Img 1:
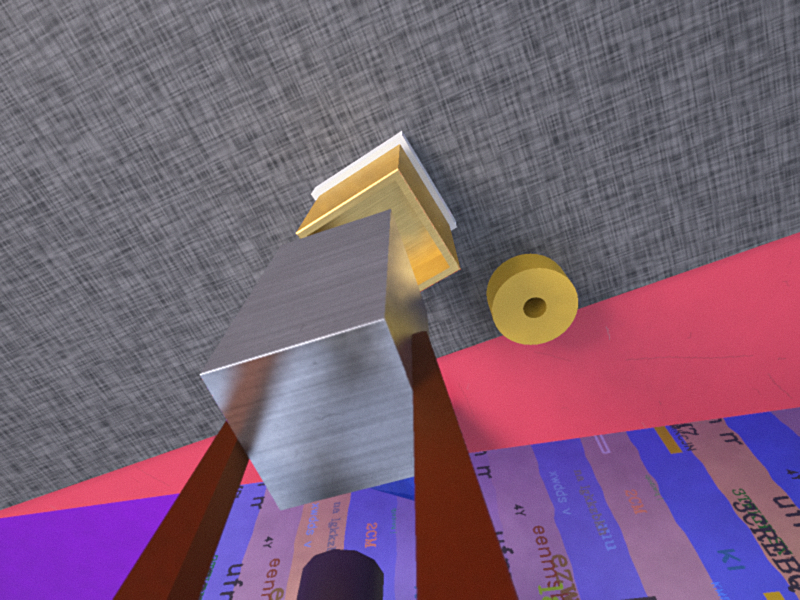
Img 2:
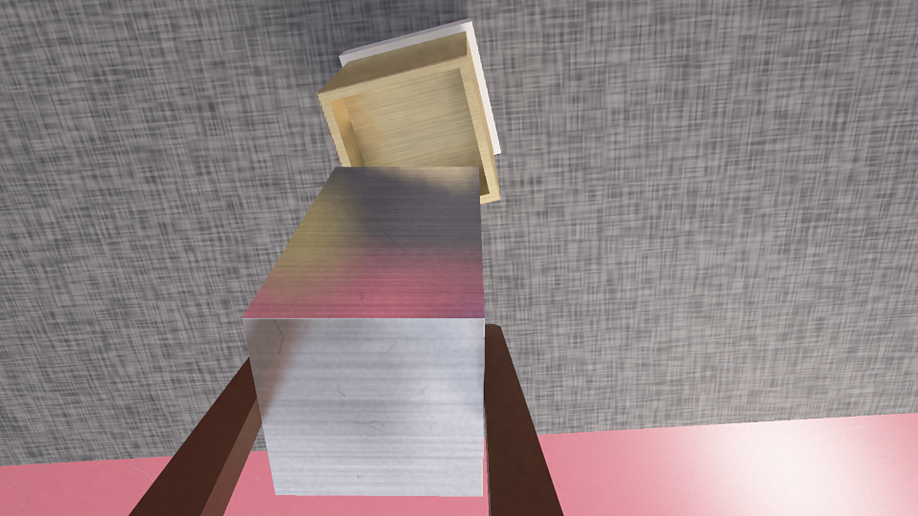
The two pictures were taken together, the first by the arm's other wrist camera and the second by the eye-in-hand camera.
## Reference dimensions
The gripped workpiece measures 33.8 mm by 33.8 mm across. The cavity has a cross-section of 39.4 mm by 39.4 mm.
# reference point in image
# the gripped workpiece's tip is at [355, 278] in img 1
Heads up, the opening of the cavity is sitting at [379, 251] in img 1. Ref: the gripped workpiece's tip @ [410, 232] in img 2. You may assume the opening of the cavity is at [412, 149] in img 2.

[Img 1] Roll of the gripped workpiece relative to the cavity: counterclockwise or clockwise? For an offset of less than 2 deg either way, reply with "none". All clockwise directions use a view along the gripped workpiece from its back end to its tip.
Clockwise
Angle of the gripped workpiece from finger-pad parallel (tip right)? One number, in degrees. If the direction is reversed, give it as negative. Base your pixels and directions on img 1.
-1
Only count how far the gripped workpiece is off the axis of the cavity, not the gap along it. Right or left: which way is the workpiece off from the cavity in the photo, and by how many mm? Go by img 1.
Left, 6.0 mm
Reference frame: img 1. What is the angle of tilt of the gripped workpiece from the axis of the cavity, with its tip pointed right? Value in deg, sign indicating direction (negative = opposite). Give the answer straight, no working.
-1
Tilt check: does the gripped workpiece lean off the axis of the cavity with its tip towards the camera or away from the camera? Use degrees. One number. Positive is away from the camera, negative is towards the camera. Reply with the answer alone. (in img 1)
0
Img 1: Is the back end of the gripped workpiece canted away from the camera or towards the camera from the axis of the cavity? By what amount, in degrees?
0 deg
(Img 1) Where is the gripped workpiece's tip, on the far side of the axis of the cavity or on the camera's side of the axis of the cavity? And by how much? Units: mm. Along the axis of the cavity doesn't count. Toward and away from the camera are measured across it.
Camera's side, 6.2 mm
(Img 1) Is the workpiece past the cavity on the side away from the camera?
No
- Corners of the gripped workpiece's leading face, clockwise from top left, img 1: [280, 245], [390, 208], [426, 310], [324, 341]
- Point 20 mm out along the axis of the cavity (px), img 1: [376, 271]
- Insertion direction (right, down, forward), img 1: [0.01, -0.43, 0.90]
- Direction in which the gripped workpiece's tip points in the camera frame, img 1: [0.00, -0.43, 0.90]
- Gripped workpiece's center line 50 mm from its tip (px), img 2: [385, 347]
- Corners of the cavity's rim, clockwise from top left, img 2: [329, 101], [459, 68], [489, 193], [369, 221]
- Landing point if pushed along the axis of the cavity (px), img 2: [420, 175]
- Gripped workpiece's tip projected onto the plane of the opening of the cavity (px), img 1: [366, 233]
